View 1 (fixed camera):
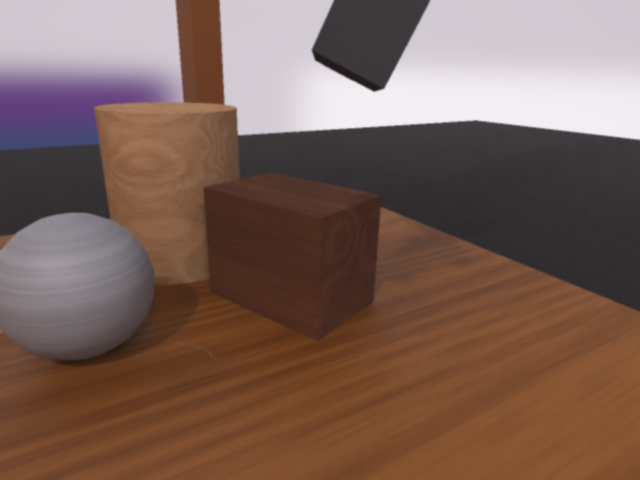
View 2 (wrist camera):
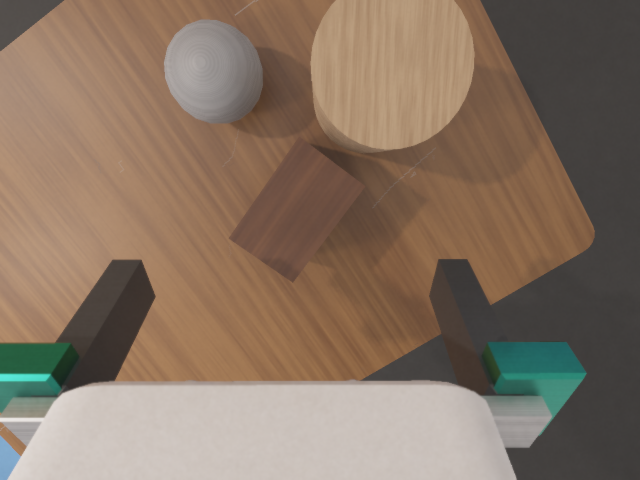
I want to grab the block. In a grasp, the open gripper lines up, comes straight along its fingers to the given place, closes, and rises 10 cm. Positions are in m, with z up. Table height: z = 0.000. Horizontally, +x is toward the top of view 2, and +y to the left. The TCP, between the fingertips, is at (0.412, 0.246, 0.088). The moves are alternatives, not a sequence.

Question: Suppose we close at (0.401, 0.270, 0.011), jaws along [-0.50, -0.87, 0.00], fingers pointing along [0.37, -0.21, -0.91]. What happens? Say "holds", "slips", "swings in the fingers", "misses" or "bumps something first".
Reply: slips

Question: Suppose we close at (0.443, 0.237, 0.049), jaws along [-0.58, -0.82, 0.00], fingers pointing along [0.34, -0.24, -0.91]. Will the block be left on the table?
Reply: Yes

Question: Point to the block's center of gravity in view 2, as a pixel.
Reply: (298, 206)

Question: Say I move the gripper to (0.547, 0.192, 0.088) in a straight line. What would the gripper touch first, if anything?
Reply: Nothing

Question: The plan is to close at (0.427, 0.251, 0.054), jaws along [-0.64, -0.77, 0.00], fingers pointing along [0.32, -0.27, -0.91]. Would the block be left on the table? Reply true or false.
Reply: true

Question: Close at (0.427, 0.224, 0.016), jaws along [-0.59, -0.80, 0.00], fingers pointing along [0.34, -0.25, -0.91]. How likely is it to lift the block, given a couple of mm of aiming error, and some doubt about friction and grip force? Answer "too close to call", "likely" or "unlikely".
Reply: likely

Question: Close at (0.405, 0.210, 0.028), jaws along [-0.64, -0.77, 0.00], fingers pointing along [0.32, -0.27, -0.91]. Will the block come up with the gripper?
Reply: No

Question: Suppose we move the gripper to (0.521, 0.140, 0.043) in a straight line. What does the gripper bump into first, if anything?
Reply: The cylinder

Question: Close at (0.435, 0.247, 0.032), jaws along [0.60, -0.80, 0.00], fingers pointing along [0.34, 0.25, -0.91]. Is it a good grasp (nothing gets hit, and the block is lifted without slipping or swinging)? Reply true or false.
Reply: false

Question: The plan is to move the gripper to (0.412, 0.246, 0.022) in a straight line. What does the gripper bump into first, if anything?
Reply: Nothing

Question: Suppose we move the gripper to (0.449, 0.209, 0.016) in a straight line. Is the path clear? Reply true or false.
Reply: false

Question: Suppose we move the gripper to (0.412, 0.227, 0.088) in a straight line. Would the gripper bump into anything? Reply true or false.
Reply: false
